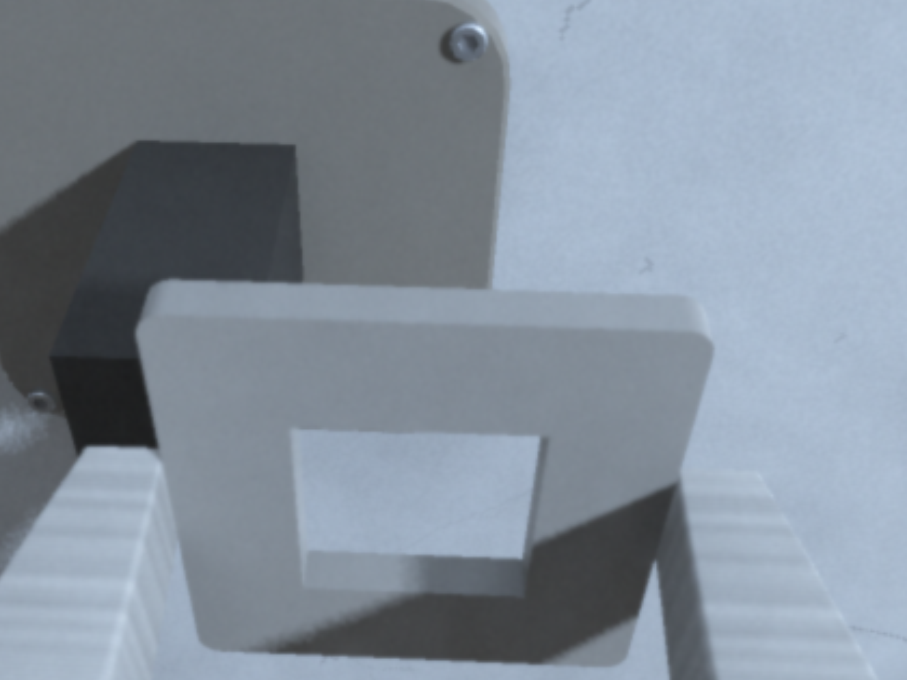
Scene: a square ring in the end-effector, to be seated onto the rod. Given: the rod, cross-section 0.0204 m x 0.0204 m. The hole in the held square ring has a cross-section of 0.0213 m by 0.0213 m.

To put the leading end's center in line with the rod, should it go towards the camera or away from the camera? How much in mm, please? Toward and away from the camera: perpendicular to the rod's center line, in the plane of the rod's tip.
away, 12.9 mm

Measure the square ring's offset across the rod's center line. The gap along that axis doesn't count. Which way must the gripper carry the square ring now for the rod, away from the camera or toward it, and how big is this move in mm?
Away from the camera, 12.9 mm.

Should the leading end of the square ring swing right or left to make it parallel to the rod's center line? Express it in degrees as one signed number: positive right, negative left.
0

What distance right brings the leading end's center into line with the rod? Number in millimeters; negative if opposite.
-25.5

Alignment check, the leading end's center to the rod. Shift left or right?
left

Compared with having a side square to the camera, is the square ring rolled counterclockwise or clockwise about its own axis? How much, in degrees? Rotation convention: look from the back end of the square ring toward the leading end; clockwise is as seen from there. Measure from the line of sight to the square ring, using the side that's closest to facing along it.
0 degrees
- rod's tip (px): (163,432)
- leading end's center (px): (417,480)
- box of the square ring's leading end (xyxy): [144, 276, 710, 630]
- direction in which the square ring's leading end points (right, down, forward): [0.05, -0.72, 0.69]
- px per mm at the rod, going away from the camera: 6.6
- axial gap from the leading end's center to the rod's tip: 13.5 mm
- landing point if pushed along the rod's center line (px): (421,383)
